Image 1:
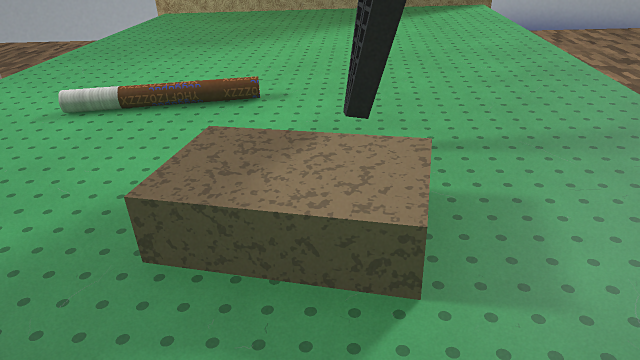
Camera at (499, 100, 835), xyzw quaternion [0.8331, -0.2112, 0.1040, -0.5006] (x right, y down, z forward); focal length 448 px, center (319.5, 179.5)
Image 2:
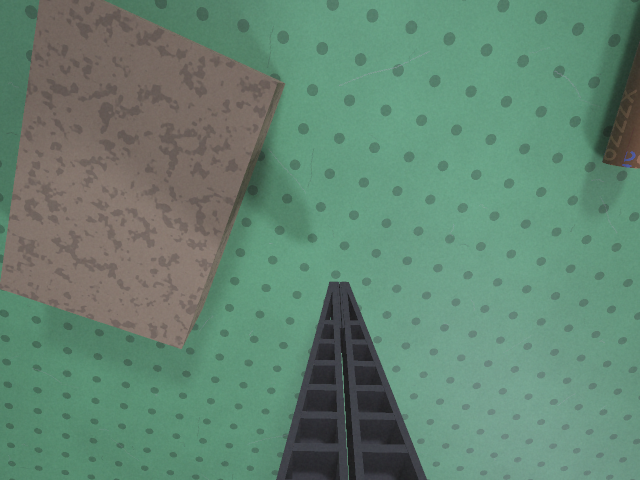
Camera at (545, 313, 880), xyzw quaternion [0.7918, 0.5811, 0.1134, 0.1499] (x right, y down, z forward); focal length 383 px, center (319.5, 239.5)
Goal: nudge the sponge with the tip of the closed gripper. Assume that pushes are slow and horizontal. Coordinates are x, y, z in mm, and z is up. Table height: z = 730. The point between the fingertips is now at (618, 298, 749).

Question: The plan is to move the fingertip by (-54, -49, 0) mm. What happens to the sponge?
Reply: It slides along with almost no turn.

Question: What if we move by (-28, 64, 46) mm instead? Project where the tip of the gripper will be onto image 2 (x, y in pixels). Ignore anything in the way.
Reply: (576, 220)

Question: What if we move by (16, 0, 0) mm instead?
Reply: (349, 328)

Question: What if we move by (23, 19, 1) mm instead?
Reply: (400, 329)
